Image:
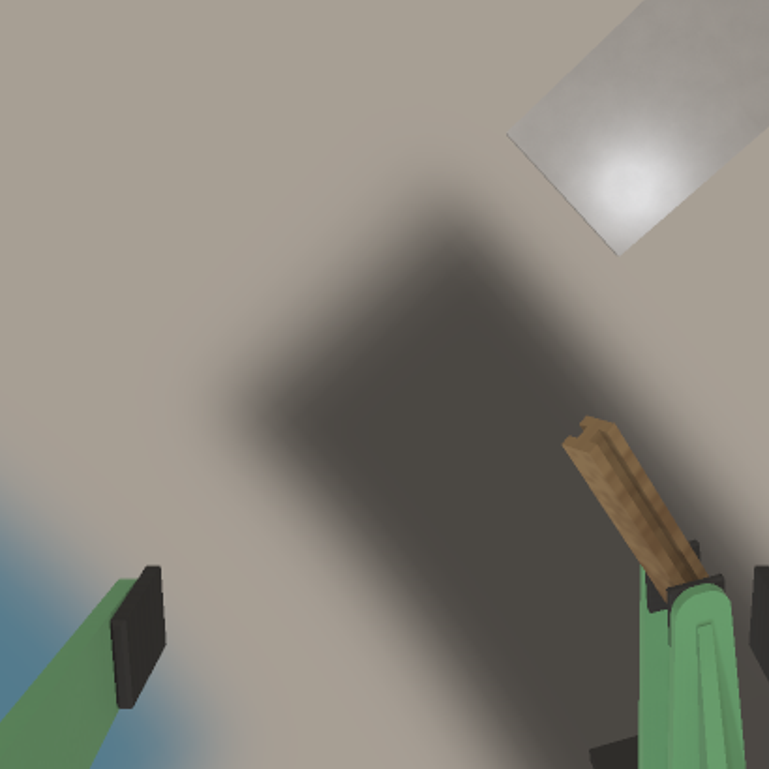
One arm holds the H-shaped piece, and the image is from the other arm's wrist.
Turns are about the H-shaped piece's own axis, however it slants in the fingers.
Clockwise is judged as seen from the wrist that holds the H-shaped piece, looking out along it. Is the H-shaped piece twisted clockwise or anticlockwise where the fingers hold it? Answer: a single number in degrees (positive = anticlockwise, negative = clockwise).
-26
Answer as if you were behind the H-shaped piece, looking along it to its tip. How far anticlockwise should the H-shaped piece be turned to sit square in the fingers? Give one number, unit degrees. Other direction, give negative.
26
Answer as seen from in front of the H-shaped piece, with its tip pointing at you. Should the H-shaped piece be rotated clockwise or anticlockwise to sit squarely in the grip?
clockwise
